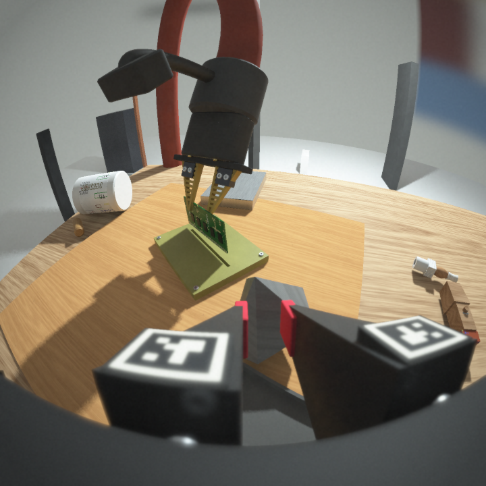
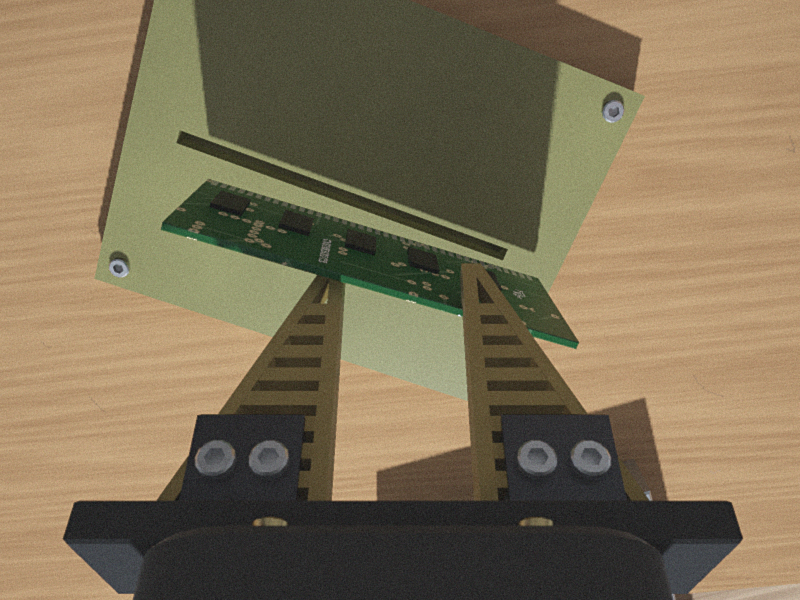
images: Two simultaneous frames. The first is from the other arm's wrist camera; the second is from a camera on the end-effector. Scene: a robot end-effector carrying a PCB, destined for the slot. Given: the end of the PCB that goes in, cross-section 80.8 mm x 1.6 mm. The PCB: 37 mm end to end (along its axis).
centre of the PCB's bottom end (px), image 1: x=206, y=236
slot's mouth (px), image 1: x=207, y=245
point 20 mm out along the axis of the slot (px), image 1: x=206, y=230
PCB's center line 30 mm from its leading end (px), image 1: x=202, y=213
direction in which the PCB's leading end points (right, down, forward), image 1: [0.05, 0.80, 0.60]
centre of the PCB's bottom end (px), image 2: x=378, y=233
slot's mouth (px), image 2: x=347, y=197
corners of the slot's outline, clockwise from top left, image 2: x=181, y=130, x=506, y=248, x=501, y=260, x=177, y=143
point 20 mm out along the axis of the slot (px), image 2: x=340, y=221
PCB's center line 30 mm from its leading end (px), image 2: x=379, y=276
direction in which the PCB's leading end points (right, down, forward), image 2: [-0.04, -0.37, 0.93]
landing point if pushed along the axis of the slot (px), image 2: x=378, y=226
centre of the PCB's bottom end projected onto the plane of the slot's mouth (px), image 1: x=206, y=240
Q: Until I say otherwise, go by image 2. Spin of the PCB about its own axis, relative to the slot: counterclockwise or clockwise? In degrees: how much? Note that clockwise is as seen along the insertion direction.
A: counterclockwise, 2 degrees
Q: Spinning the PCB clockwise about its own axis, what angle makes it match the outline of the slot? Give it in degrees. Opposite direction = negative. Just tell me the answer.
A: 2
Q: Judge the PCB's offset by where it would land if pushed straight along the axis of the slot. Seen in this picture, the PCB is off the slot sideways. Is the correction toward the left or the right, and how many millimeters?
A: Toward the left, 9 mm
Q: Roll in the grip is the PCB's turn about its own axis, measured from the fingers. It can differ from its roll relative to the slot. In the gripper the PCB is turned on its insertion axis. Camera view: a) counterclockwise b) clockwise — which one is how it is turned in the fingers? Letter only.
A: b
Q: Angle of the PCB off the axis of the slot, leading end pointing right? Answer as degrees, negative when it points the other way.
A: -2
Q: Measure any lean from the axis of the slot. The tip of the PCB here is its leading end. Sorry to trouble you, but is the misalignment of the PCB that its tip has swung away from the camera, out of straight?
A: Yes
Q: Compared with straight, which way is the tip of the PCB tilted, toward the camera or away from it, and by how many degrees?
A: Away from the camera, 2°
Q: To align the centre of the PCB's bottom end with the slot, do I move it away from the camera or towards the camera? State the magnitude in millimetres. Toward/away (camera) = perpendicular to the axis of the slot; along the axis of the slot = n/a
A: towards, 5 mm
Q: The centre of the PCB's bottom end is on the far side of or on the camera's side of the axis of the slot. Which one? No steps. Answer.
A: far side
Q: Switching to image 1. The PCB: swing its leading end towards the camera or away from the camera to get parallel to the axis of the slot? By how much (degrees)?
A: away, 1 degree
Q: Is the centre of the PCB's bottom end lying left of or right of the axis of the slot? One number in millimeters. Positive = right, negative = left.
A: 0
